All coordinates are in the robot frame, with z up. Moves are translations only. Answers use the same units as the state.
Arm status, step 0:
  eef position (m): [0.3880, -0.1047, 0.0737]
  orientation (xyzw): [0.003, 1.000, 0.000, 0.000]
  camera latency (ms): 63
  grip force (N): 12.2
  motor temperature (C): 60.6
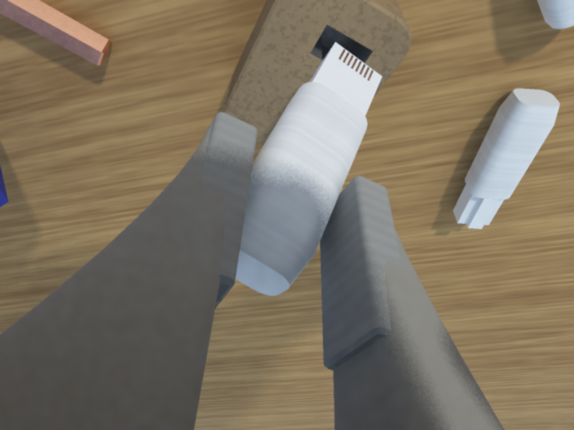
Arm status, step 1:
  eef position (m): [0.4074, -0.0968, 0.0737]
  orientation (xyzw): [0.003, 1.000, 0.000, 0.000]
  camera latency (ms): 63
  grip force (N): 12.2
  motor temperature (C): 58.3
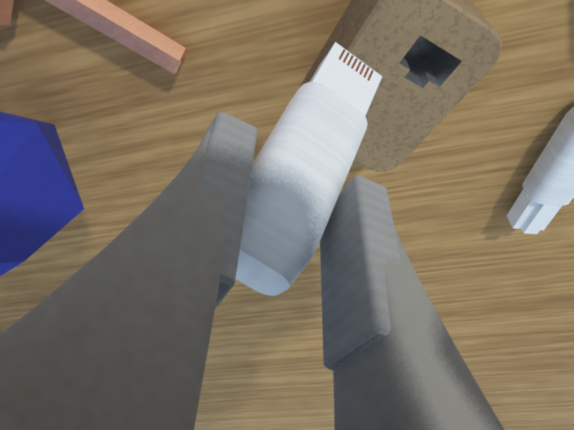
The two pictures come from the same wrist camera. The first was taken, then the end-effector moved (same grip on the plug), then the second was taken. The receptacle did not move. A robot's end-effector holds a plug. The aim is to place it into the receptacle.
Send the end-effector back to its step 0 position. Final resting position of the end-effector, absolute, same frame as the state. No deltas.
[0.3880, -0.1047, 0.0737]
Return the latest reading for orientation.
[0.003, 1.000, 0.000, 0.000]
